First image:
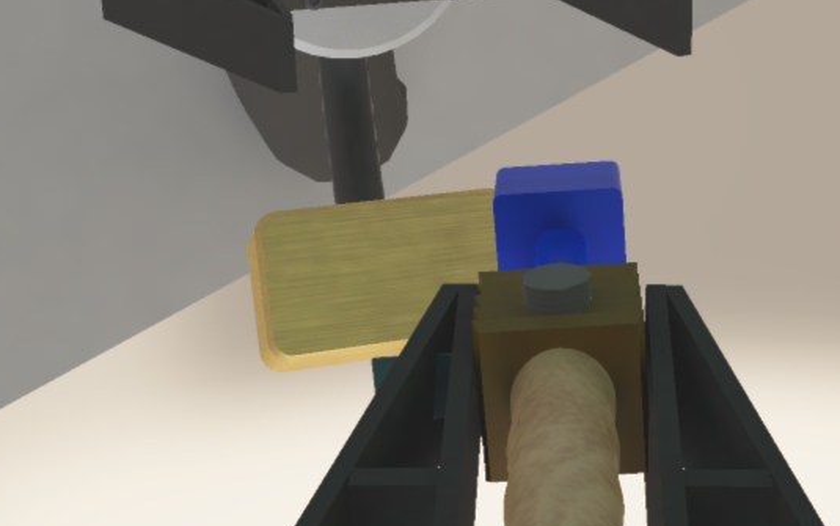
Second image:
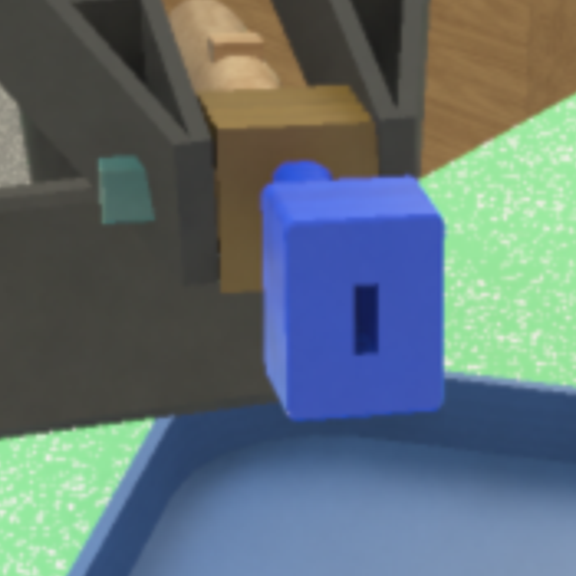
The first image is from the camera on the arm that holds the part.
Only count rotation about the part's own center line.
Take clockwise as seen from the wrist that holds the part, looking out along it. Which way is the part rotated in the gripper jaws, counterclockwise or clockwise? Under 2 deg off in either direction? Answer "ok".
Counterclockwise
